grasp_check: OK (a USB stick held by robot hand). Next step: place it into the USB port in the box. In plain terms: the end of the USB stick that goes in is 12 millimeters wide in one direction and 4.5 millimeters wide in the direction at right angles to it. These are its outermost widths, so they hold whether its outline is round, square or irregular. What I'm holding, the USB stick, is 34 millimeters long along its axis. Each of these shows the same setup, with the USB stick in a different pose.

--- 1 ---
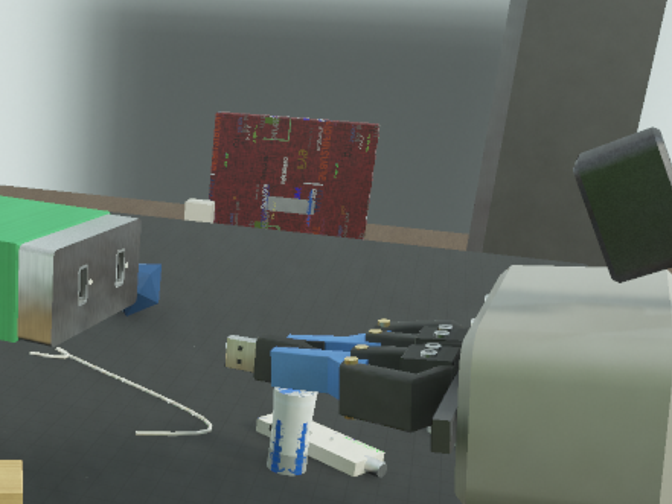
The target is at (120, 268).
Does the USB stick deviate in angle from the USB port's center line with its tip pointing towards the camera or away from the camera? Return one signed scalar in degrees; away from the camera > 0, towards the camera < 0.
1

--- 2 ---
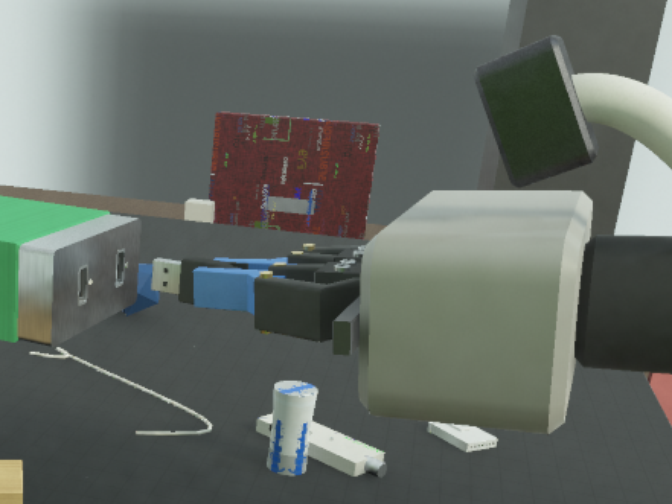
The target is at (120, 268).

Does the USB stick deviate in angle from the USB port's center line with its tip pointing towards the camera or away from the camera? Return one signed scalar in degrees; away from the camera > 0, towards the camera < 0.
0

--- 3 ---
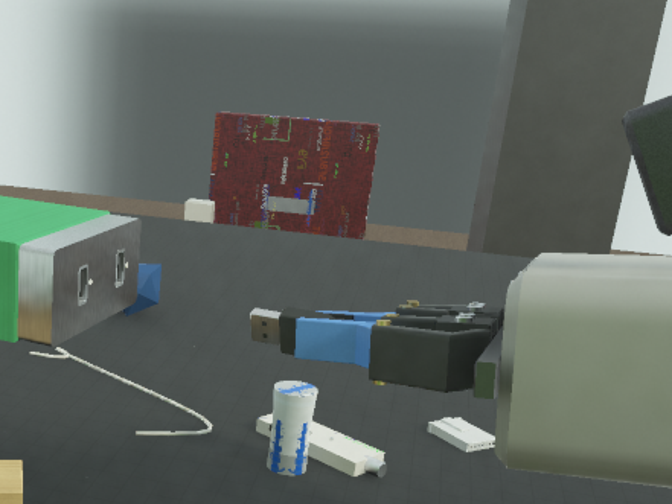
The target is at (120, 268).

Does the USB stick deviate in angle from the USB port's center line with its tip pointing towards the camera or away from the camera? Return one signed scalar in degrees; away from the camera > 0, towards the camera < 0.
5

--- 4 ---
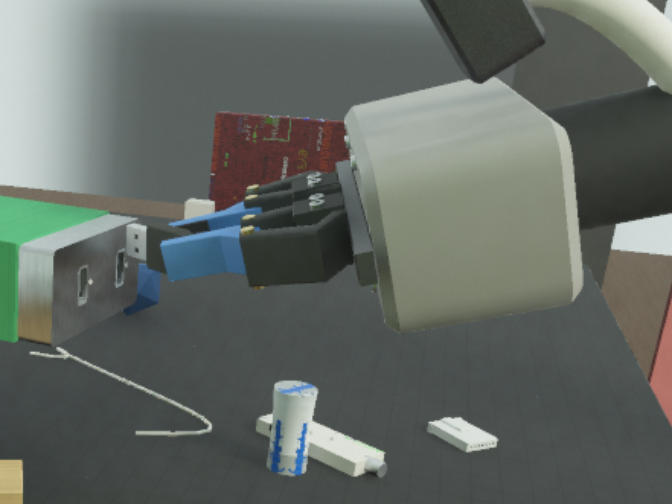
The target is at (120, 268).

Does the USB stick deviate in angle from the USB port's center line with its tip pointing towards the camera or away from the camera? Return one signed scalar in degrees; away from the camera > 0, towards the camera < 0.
19
